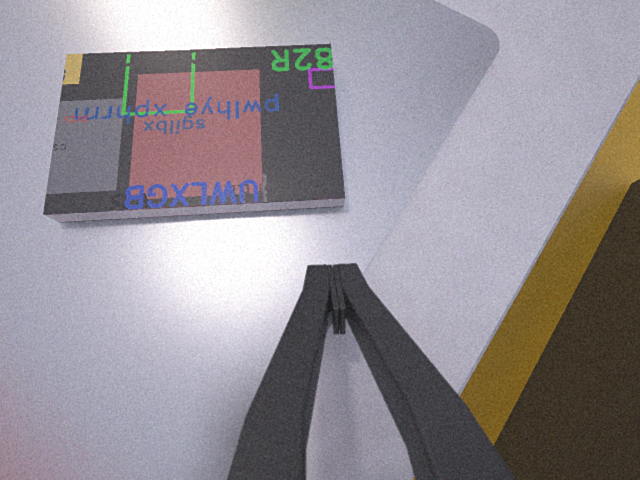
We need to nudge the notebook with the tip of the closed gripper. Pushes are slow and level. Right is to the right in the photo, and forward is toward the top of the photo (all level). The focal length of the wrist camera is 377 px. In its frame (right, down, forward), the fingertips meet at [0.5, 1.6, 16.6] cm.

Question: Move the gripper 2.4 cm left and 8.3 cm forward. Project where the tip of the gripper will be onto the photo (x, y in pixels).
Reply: [282, 112]

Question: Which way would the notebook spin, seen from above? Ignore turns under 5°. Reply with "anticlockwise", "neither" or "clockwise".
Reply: anticlockwise
